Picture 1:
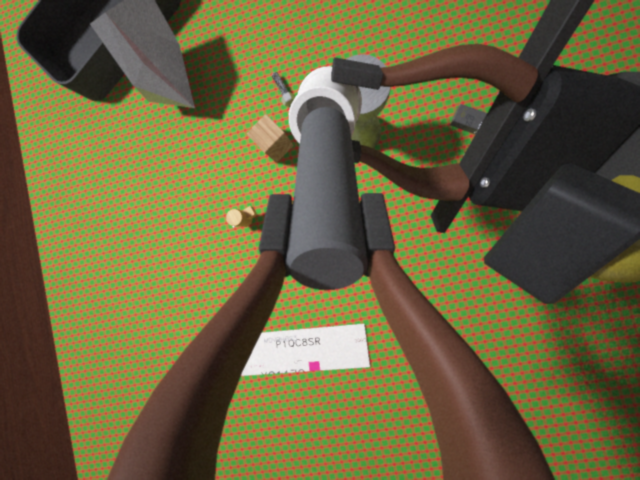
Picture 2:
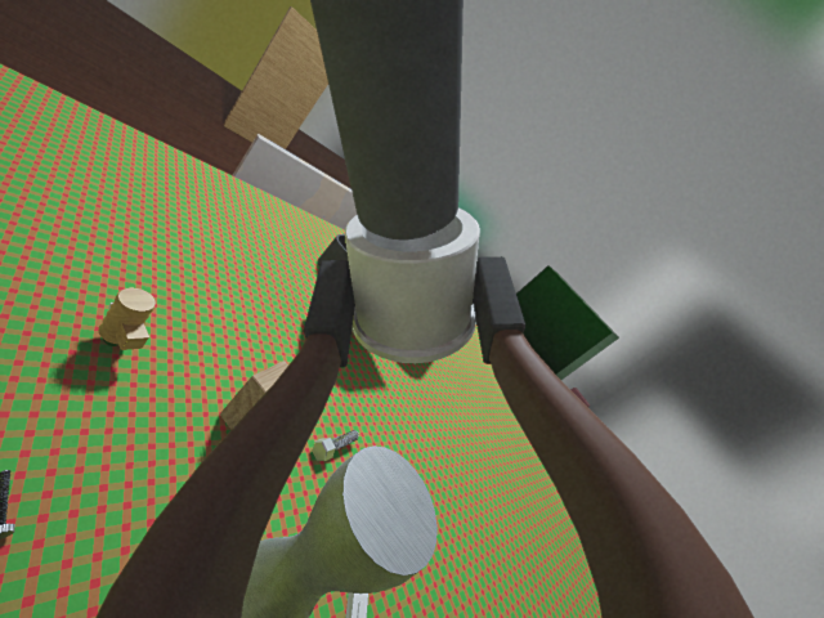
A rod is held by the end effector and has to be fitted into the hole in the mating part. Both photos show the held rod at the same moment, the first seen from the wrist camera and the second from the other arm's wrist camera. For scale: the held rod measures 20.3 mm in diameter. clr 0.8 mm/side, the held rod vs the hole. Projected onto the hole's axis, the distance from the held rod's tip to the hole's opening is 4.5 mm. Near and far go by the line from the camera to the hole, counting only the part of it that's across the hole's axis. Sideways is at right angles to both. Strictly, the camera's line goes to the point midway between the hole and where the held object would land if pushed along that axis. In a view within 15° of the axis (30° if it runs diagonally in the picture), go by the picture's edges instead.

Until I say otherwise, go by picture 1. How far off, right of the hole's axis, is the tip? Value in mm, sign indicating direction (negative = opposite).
2.8

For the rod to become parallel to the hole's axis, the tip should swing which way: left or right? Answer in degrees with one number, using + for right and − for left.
10

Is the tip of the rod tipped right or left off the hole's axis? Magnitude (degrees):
Left, 10°

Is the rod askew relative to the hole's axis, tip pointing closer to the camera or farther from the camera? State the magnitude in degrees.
Closer, 1°

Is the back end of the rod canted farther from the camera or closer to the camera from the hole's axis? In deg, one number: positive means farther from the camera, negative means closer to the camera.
1
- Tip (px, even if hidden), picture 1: (325, 130)
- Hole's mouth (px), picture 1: (321, 122)
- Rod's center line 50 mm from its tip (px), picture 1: (326, 211)
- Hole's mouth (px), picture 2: (412, 225)
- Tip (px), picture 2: (407, 211)
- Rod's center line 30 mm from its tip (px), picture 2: (390, 31)
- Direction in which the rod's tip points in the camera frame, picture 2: [0.07, 0.68, 0.73]
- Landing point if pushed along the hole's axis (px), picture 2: (408, 231)
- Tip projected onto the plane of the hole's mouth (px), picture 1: (327, 126)

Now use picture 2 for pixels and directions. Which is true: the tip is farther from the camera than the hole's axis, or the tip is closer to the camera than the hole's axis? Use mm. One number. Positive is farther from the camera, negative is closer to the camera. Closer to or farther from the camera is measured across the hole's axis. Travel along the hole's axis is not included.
-2.7
